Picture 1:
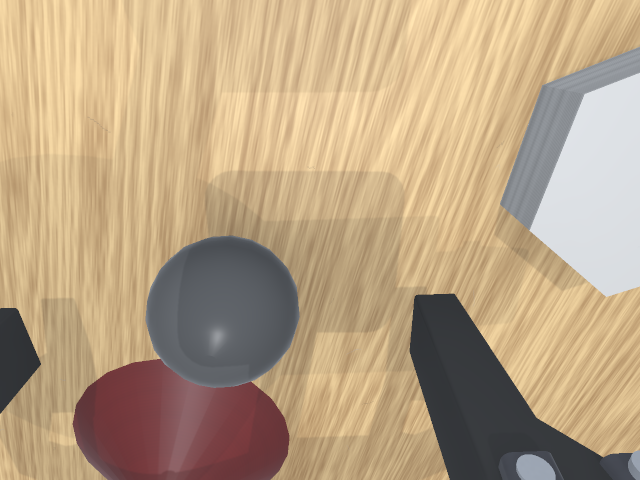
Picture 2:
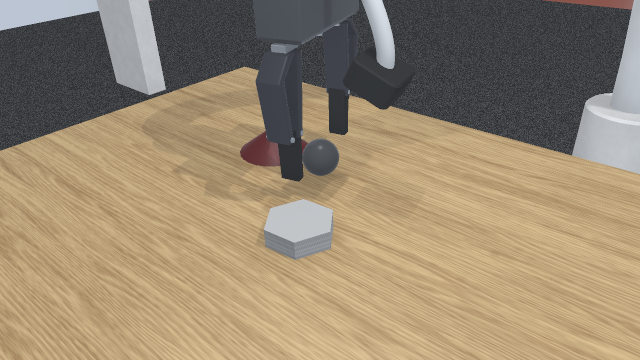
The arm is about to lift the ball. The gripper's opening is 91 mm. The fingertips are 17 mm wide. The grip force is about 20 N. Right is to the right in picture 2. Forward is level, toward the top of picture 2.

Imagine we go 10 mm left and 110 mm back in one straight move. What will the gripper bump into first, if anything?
The ball
